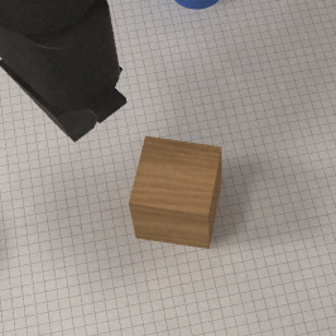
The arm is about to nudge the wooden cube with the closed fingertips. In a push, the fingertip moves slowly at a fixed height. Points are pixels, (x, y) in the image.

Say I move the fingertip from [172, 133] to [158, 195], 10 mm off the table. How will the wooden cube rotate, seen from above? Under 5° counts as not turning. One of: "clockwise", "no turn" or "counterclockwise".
counterclockwise
